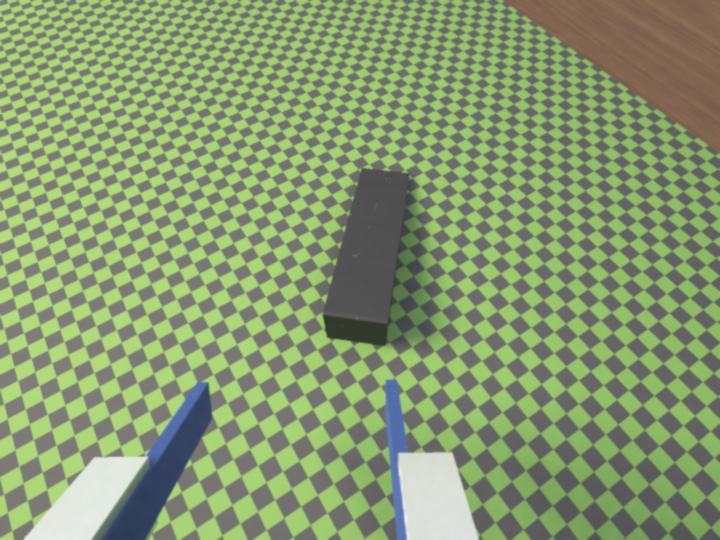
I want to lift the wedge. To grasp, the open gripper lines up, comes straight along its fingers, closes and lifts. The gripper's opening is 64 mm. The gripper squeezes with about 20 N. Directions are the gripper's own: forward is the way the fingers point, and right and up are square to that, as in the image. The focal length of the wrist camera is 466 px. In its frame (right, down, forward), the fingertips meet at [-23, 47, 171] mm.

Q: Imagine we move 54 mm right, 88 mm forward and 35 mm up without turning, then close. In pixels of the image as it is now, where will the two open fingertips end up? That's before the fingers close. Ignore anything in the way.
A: [358, 253] and [478, 251]

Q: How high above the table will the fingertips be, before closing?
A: 19 mm

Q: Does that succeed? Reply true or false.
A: false

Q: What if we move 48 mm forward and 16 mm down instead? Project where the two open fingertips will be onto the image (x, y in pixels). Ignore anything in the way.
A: [245, 376] and [379, 374]

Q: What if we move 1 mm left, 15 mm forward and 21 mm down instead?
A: [225, 426] and [380, 424]

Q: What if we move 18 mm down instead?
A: [216, 440] and [385, 437]

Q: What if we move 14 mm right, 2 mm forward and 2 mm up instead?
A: [249, 390] and [421, 388]
